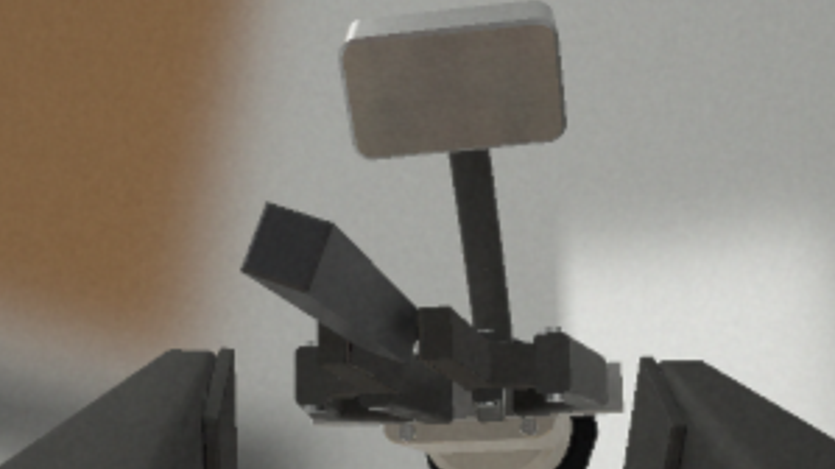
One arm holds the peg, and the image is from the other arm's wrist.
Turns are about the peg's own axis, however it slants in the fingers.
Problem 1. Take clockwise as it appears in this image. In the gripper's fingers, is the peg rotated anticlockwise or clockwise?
Clockwise

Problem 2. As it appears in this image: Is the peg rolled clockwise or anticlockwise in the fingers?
Clockwise

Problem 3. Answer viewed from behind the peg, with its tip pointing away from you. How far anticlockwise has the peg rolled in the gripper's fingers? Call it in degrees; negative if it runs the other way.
22

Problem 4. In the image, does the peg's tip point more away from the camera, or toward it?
Toward

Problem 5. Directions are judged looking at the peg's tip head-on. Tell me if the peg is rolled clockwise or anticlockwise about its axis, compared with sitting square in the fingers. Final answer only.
Clockwise
